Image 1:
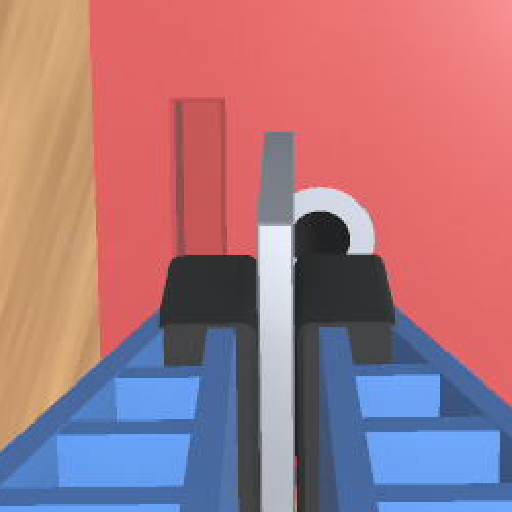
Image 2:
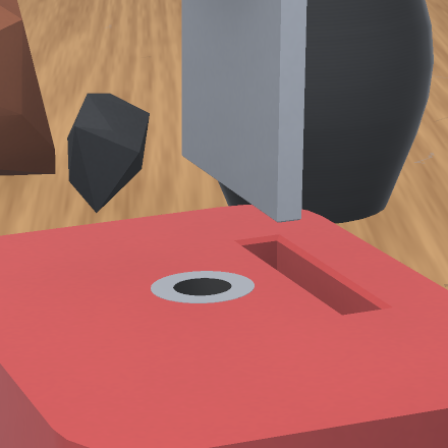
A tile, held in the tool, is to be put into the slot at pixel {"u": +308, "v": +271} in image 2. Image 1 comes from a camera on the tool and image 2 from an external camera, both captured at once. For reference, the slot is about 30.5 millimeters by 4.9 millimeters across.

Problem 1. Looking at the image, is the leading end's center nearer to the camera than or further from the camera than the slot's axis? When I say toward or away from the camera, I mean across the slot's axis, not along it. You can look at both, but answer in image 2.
nearer

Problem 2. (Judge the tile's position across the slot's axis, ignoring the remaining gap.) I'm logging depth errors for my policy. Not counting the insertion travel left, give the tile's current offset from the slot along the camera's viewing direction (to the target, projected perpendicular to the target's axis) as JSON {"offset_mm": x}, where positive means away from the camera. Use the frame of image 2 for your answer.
{"offset_mm": -3.8}

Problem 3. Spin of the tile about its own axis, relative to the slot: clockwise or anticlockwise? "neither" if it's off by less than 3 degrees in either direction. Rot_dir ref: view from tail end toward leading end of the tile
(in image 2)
neither

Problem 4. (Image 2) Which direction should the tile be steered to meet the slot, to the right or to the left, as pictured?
It should be steered to the right.

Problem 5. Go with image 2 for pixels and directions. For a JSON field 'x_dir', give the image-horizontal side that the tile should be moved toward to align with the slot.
right

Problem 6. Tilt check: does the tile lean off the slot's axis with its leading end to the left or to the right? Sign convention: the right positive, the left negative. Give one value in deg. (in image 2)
-2

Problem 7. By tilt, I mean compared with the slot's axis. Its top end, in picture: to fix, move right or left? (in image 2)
left

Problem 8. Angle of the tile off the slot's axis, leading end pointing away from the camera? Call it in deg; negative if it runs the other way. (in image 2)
2

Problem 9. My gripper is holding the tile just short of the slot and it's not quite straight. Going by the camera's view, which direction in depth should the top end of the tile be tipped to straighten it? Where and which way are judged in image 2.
Away from the camera
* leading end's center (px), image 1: [280, 268]
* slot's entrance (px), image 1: [199, 240]
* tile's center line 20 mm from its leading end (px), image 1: [278, 330]
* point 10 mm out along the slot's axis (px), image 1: [194, 268]
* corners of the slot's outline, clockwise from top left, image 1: [174, 102], [220, 102], [222, 370], [179, 370]
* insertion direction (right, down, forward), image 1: [0.00, -0.28, 0.96]
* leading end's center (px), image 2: [238, 186]
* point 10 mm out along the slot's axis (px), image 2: [308, 188]
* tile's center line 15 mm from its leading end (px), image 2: [239, 55]
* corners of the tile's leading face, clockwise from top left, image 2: [181, 156], [203, 154], [301, 220], [276, 223]
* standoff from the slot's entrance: 11.4 mm
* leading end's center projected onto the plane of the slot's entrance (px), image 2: [239, 283]
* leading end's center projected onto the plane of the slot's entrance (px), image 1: [279, 236]
